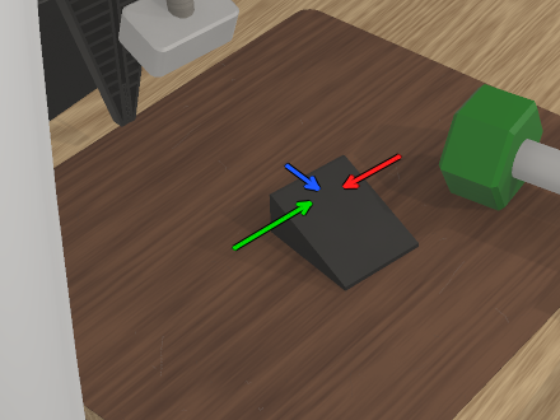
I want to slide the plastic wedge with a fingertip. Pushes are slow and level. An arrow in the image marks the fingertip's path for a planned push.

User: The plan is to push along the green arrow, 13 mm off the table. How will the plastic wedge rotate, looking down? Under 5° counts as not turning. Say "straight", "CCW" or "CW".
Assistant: CW
